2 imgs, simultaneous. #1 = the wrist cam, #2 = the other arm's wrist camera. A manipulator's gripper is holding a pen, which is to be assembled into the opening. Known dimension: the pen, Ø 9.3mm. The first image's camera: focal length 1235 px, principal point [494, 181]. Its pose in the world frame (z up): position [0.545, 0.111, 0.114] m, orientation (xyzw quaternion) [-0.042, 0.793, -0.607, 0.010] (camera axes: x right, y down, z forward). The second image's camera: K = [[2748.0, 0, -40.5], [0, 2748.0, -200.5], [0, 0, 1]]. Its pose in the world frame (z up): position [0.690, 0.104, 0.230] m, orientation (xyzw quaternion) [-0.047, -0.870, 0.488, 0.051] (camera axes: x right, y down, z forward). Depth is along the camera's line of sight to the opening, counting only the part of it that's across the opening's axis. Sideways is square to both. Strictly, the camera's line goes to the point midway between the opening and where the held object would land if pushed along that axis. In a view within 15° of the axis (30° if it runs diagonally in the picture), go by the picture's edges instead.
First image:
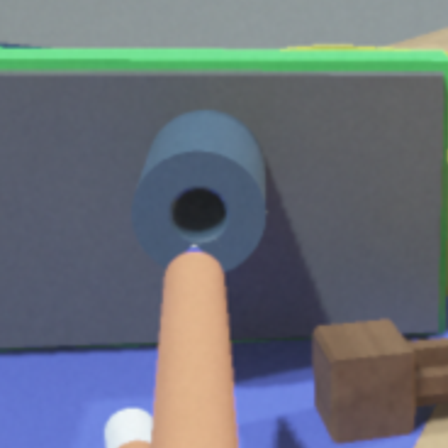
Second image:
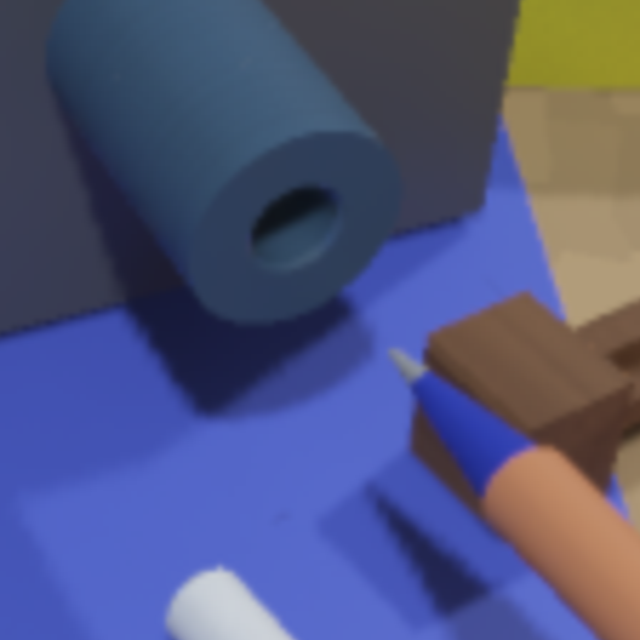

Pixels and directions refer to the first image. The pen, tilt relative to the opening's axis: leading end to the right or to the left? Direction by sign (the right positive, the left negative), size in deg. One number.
-2
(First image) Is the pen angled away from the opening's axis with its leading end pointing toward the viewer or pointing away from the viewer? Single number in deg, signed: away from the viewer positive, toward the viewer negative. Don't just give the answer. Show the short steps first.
If it were straight, the pen would be seen about 18° from end-on
It's seen about 14° from end-on
Its rear end leans 18 - 14 = 4° toward the viewer, so its leading end points away from the viewer
Answer: 4
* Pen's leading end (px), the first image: [194, 247]
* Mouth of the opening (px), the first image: [199, 214]
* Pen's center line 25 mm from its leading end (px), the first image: [194, 285]
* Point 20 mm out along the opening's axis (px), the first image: [194, 247]
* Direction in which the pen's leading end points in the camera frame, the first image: [-0.23, -0.19, 0.95]
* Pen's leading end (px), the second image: [391, 351]
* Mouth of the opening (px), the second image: [296, 228]
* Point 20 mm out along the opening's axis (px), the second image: [392, 352]
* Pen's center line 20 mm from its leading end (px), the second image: [510, 474]
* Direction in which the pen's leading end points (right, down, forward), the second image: [-0.43, -0.41, 0.80]
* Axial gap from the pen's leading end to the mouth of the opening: 19.7 mm
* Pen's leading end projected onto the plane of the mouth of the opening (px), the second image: [296, 229]
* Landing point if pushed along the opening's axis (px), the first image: [199, 215]
